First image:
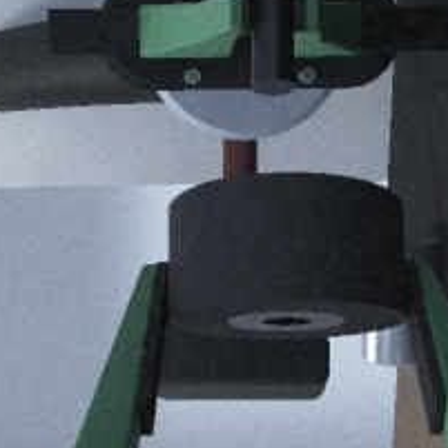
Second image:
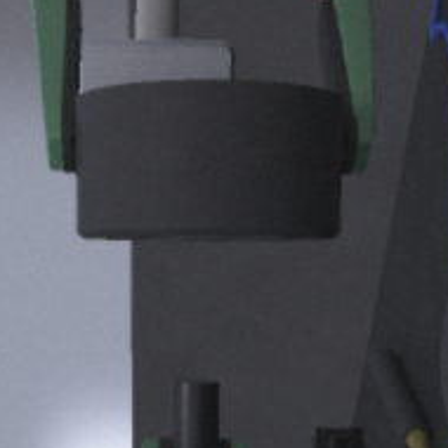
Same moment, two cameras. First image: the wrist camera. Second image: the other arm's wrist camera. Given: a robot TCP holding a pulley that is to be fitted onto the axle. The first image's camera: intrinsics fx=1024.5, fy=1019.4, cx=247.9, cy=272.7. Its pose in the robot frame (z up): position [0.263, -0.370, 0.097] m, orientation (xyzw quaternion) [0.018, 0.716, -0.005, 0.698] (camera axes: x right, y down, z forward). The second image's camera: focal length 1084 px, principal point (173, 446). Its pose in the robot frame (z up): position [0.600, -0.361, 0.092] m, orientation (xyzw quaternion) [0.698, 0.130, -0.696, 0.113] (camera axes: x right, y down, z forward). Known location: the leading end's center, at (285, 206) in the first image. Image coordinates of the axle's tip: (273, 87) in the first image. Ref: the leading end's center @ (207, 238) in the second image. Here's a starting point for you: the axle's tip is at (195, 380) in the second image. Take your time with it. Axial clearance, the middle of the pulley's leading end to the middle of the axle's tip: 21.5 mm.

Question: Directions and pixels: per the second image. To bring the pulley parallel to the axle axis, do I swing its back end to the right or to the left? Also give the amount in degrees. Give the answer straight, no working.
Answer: 0°
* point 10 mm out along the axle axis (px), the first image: (273, 142)
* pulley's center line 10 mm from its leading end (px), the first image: (285, 263)
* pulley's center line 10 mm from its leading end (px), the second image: (208, 170)
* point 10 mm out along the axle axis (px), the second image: (195, 315)
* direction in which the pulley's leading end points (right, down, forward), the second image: [0.00, 0.99, 0.16]
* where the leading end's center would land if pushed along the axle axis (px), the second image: (206, 380)
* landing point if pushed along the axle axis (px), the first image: (283, 87)
